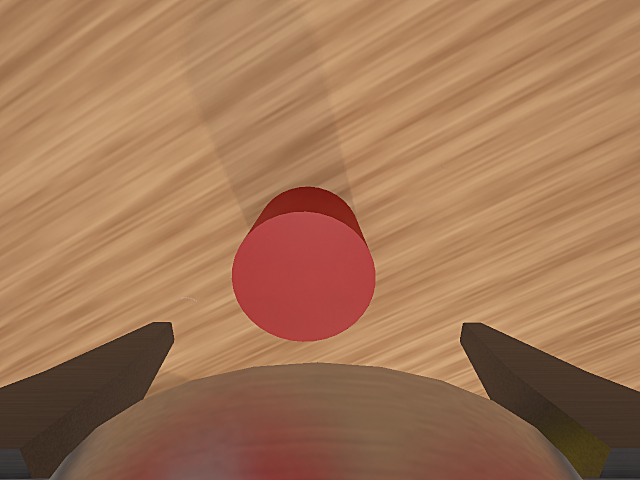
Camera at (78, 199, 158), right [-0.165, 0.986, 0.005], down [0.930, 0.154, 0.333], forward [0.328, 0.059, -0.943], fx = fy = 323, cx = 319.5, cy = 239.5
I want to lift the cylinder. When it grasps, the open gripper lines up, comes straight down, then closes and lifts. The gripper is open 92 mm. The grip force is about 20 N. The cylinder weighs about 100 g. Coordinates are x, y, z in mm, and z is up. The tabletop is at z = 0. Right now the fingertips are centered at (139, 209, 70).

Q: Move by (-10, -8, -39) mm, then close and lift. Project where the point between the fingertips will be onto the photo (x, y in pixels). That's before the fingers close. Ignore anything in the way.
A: (302, 254)

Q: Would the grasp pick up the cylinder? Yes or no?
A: Yes

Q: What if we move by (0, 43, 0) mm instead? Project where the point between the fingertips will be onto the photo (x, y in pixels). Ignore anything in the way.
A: (446, 349)
